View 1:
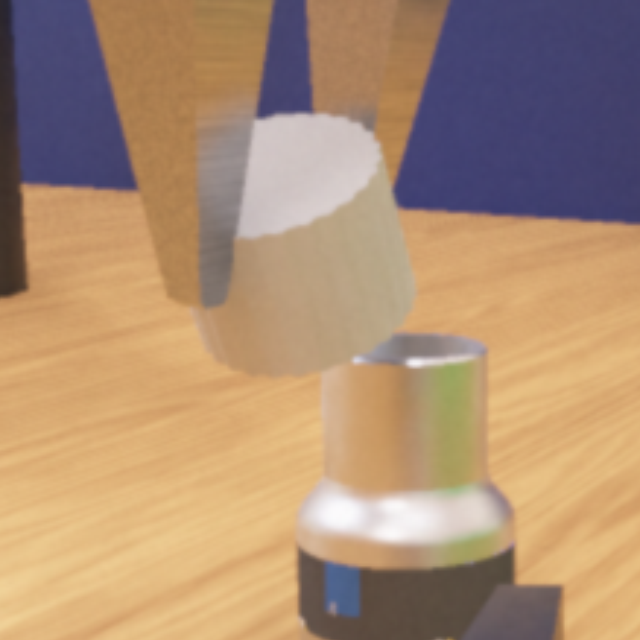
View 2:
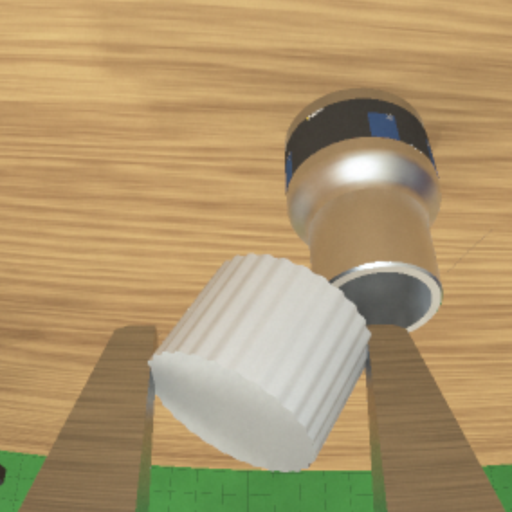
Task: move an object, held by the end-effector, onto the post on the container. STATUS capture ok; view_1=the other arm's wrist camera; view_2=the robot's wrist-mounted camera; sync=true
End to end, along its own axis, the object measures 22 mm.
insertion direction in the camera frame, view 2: [0.00, -0.66, 0.75]

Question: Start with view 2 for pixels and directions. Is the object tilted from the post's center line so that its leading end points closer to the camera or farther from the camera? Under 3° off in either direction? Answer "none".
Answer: farther

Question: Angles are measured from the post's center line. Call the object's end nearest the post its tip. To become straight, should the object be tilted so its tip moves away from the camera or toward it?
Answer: It should be tilted so its tip moves toward the camera.
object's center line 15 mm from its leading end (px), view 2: (249,383)
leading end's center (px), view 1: (309,309)

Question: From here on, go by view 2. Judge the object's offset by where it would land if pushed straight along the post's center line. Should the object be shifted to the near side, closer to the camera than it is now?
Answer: No

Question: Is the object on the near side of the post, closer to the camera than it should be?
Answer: Yes
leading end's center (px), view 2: (290,318)
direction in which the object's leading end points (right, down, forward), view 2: [0.47, -0.58, 0.67]
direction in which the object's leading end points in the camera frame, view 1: [0.13, 0.73, 0.67]
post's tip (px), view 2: (379,305)
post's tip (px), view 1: (405,345)
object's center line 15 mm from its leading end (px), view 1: (280,219)
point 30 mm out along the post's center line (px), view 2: (397,448)

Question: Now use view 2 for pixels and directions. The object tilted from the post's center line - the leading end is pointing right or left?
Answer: right

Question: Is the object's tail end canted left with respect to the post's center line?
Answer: yes
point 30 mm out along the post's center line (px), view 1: (403,141)
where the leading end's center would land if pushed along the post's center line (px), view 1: (310,361)
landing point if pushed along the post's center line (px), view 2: (289,285)

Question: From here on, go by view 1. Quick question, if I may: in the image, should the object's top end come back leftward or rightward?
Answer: It should come back 13° rightward.
